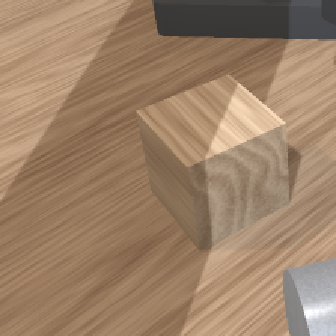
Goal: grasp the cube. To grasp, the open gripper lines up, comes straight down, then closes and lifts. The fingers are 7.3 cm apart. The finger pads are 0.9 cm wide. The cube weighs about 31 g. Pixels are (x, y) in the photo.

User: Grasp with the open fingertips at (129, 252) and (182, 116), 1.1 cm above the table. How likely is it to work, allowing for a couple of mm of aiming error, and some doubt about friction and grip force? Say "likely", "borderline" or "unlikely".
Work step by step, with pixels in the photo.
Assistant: Way in: clear.
The fingers overlap it by 2.6 cm from their tips.
They meet a corner or a slope.
That's too steep for friction to hold.
Answer: unlikely
